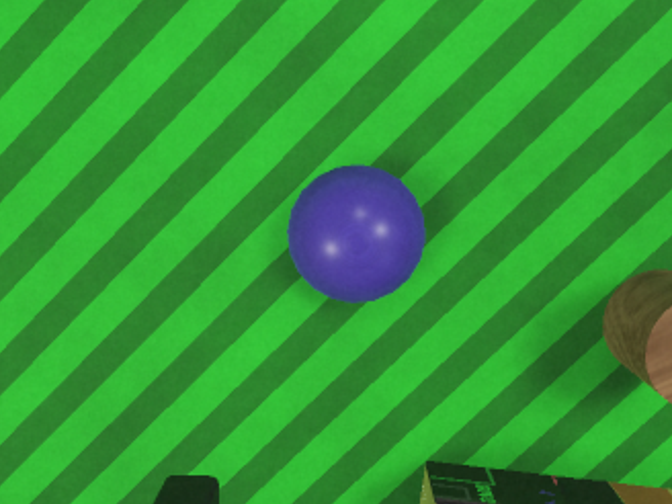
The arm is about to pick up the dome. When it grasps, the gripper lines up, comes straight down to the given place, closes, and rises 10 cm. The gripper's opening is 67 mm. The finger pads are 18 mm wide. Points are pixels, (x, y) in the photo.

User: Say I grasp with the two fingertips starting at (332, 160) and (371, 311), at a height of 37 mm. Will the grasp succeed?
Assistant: No
